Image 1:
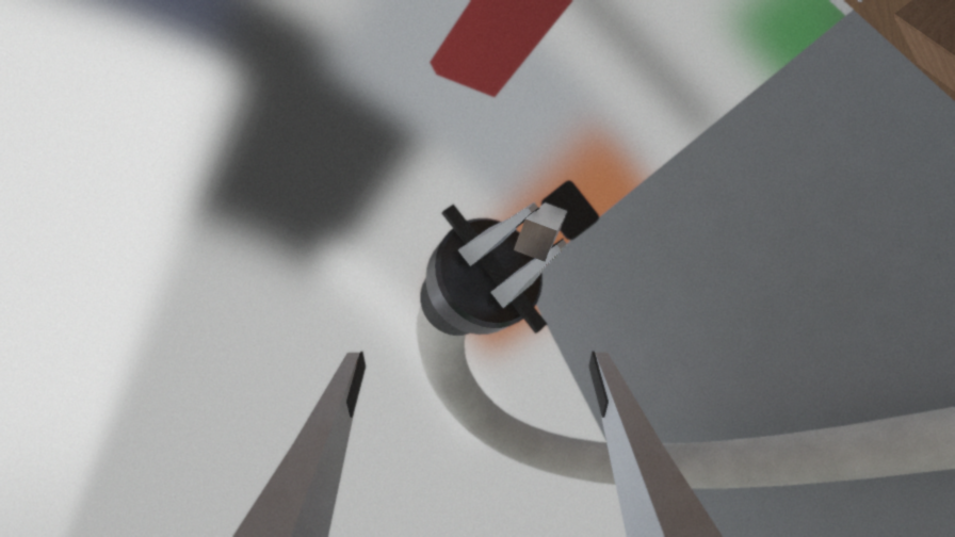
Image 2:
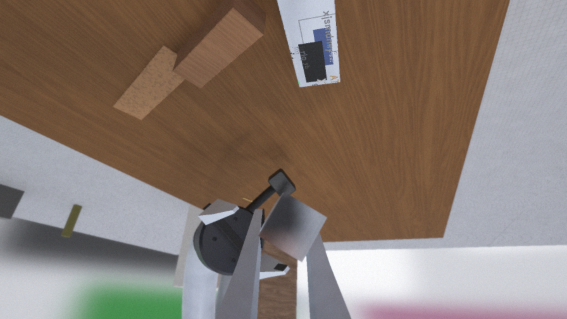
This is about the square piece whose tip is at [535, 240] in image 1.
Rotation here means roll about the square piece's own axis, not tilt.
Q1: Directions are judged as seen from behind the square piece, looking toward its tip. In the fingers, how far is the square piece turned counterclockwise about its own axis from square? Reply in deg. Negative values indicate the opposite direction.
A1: -31

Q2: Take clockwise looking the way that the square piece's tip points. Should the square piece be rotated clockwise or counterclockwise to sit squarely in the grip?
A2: Counterclockwise

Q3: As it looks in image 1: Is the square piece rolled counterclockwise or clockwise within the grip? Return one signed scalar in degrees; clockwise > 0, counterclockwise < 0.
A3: -31

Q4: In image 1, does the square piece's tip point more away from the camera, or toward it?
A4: Toward
